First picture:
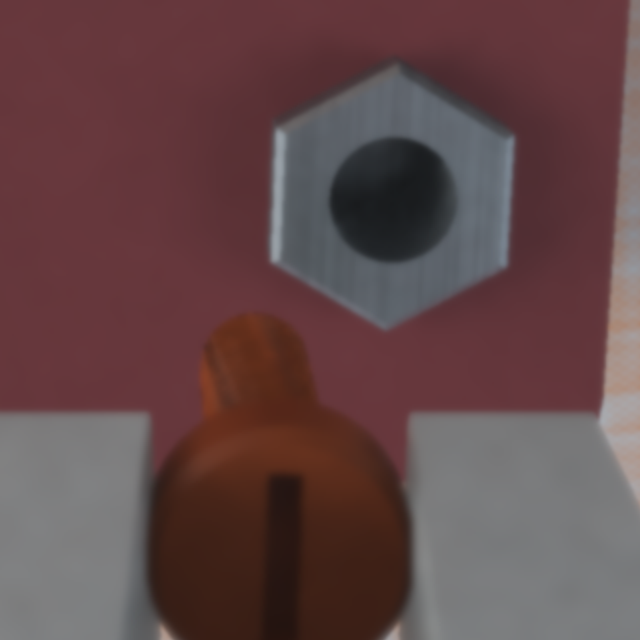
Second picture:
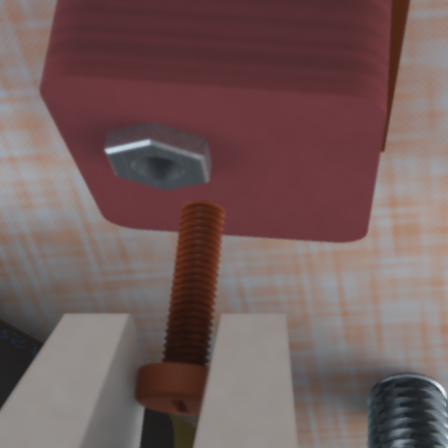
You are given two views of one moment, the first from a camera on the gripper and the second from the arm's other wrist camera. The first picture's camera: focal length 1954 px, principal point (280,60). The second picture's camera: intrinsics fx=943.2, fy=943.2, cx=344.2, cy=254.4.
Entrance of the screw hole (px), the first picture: (393,200)
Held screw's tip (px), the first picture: (253,362)
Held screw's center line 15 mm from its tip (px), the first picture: (271,483)
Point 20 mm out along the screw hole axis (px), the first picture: (452,315)
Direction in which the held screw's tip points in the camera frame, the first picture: [-0.06, -0.15, 0.99]
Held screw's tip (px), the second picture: (203,208)
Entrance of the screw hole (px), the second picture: (158,168)
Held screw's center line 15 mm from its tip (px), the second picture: (188,337)
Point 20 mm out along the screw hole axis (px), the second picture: (135,327)
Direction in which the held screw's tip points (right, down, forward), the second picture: [0.06, -0.93, 0.36]
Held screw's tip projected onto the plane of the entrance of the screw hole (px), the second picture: (210,149)
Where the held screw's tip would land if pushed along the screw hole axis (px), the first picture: (247,316)
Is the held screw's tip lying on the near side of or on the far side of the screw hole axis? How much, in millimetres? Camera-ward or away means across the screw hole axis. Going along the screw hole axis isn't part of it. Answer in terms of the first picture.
3.5 mm to the far side
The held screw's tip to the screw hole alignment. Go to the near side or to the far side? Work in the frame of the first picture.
Near side
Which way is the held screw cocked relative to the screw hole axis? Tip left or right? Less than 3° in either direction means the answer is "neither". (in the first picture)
neither
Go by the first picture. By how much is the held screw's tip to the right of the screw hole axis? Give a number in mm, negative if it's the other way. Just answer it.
-8.5
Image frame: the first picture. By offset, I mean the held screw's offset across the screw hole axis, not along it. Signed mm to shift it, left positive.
-8.5 mm
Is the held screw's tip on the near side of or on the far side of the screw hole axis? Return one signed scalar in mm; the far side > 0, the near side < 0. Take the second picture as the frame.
-7.2
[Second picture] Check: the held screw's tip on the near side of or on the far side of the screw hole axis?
Near side
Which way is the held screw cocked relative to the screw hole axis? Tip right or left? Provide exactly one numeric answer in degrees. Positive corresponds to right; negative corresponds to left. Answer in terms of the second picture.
0
